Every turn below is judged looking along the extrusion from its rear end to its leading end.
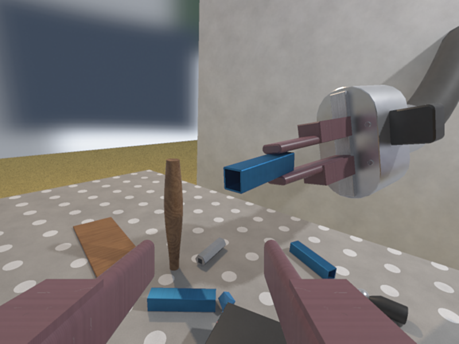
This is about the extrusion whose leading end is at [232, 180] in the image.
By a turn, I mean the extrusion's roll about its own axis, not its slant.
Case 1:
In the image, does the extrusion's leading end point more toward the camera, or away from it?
toward
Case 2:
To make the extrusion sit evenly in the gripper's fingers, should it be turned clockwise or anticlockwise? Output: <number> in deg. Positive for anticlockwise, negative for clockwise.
-10
